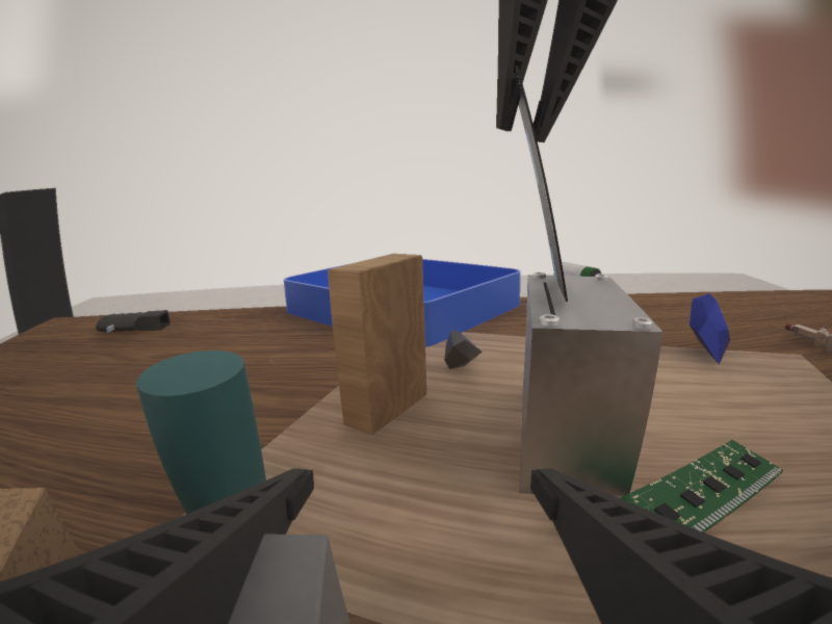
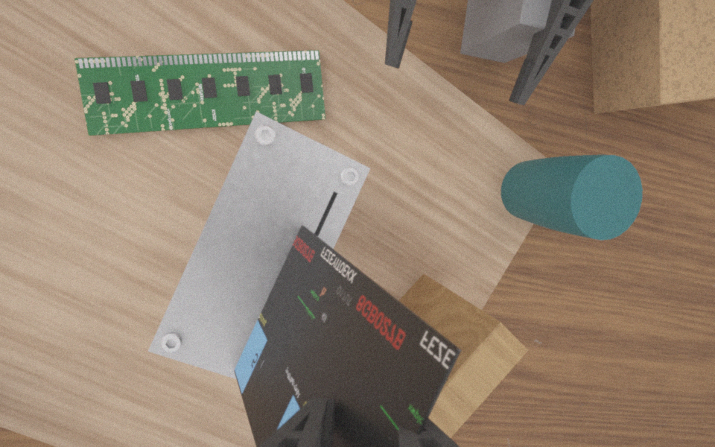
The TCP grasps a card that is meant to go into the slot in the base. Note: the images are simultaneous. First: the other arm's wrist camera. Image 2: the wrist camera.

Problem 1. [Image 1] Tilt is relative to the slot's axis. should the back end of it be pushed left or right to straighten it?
right
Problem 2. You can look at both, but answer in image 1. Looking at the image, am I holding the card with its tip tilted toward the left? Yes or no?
No
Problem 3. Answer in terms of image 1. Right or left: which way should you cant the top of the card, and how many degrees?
Right, 11 degrees
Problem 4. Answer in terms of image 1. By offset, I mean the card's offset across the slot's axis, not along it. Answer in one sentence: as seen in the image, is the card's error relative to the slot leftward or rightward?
Its error is rightward.
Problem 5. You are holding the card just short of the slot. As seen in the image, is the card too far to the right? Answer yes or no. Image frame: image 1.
Yes
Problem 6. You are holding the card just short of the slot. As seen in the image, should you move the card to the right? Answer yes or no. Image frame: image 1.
No
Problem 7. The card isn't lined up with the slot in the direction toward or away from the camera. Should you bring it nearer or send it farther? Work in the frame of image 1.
Nearer
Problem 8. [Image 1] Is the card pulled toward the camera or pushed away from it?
pushed
